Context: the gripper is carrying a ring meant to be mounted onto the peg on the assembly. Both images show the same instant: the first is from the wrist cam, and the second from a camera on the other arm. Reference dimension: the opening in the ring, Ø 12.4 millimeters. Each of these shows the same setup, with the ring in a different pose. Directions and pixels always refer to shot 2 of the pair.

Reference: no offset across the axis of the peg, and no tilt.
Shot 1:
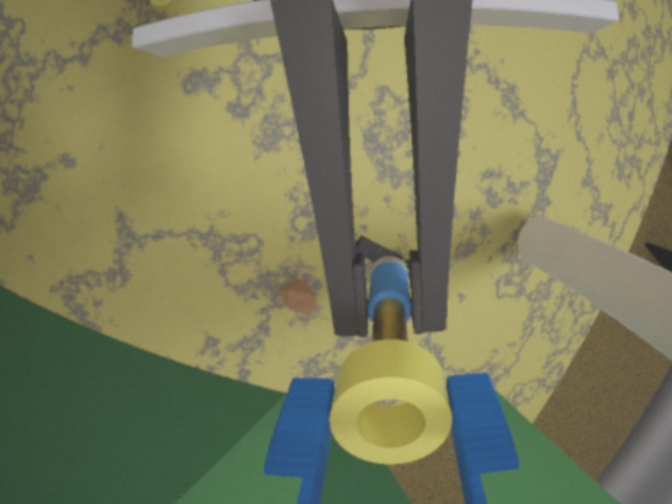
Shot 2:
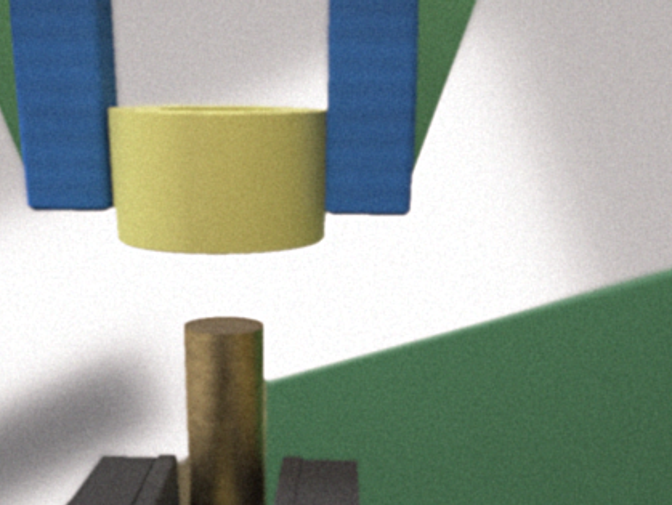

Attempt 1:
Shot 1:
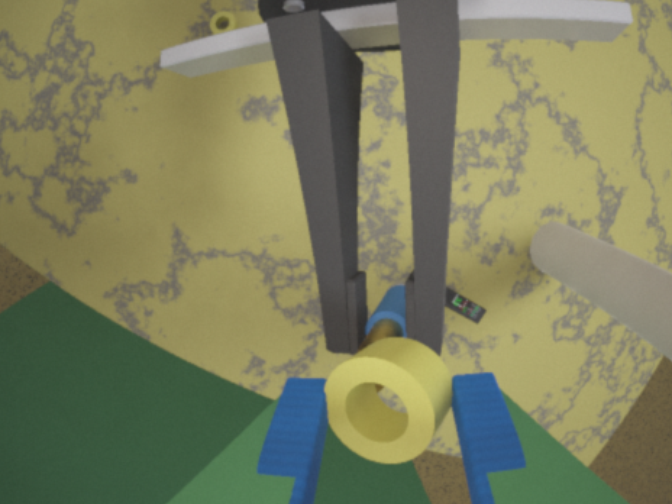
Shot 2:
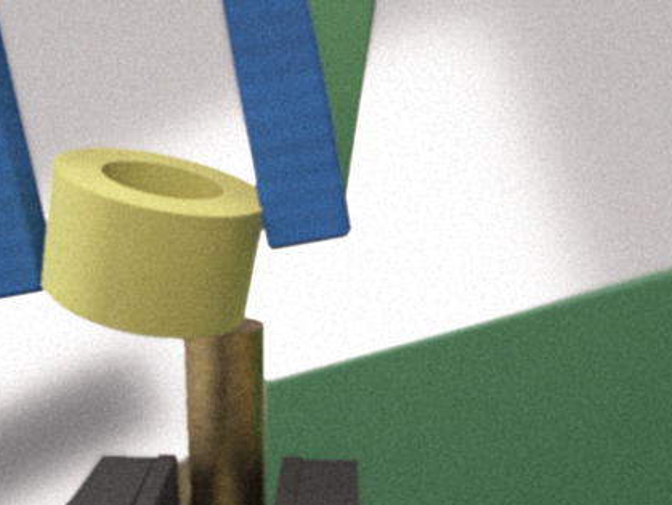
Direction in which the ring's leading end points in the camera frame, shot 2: [-0.21, 0.85, 0.48]
